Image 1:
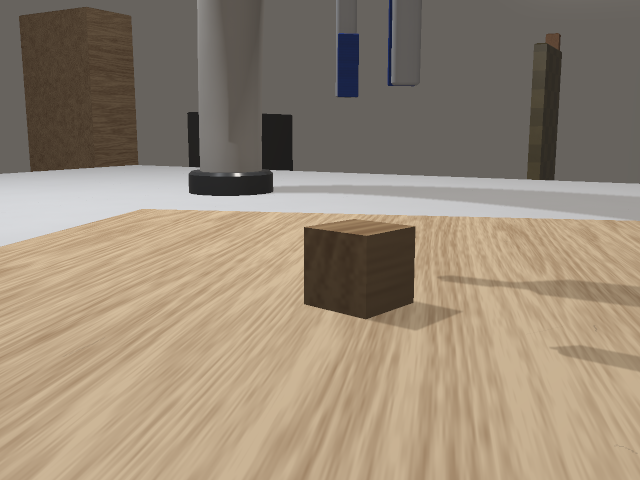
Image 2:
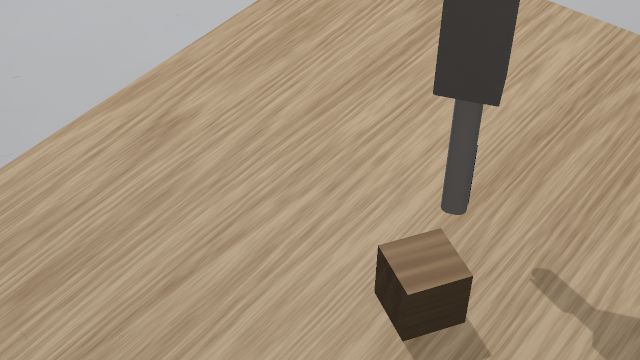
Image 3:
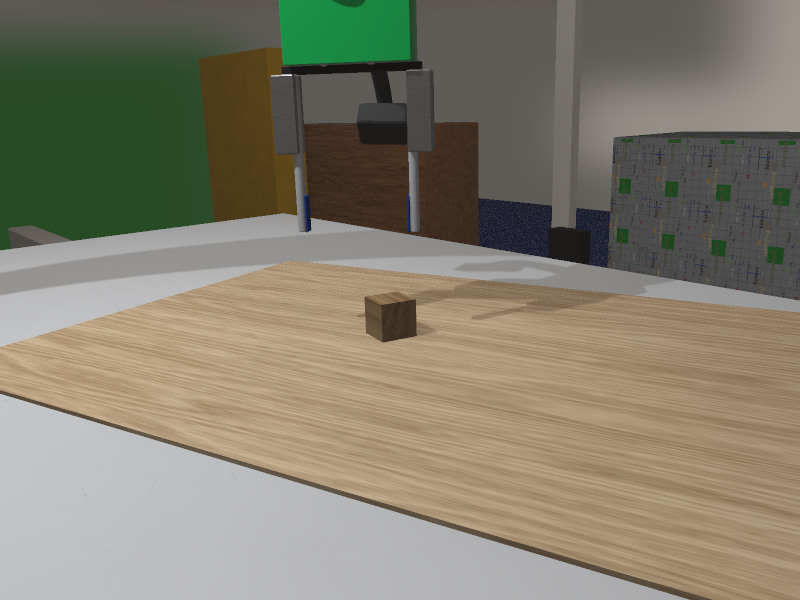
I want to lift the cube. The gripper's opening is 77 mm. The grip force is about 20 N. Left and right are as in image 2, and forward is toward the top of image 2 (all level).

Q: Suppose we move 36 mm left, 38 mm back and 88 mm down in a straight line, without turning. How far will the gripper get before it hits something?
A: About 91 mm
